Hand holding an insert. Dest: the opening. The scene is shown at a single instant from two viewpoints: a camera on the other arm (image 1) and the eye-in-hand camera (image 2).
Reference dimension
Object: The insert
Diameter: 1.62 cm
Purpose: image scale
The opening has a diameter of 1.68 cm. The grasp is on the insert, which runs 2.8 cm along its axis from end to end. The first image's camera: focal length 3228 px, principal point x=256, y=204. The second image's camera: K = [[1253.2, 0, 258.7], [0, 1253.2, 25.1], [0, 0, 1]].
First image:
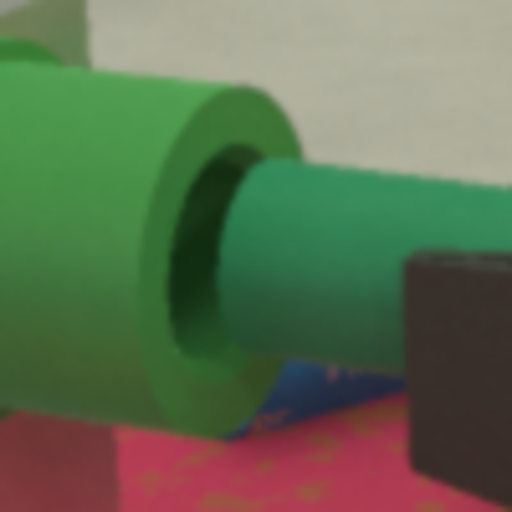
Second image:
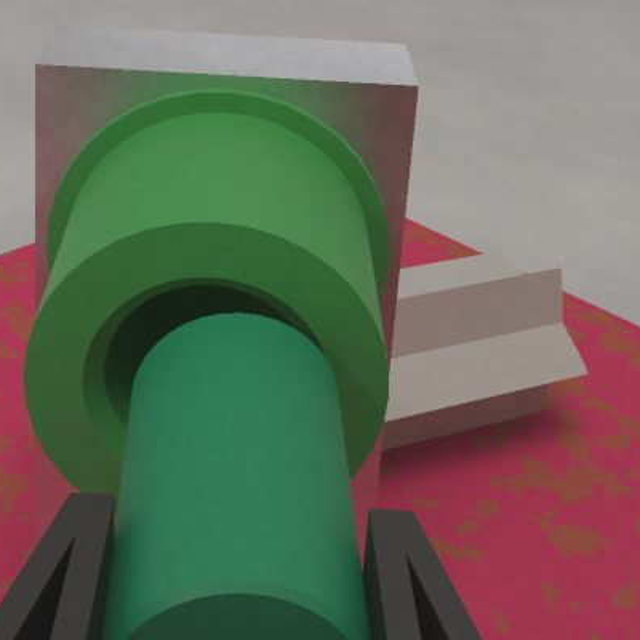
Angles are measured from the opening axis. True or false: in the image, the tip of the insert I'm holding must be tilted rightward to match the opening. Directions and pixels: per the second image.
True
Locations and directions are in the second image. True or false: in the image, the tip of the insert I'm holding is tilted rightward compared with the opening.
False
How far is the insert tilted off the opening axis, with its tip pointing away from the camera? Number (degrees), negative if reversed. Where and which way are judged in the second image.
-1.1
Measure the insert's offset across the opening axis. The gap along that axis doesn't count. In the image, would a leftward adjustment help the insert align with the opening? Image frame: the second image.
Yes
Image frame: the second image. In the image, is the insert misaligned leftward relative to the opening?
No
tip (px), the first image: x=264, y=255
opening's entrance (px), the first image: x=228, y=263
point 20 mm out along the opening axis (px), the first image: x=449, y=292
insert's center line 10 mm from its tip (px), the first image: x=374, y=271
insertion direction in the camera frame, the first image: [-0.87, -0.11, 0.47]
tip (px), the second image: x=234, y=403
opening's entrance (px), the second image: x=206, y=387
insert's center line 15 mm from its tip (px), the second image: x=235, y=540
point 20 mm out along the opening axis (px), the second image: x=190, y=567
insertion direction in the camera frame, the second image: [0.01, -0.31, 0.95]
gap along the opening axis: 2 mm
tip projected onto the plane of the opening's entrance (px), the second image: x=235, y=387
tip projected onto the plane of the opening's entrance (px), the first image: x=242, y=253
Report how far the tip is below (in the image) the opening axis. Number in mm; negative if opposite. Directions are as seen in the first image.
-1
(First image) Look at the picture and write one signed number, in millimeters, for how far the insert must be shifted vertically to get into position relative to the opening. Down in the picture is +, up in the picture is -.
+1 mm
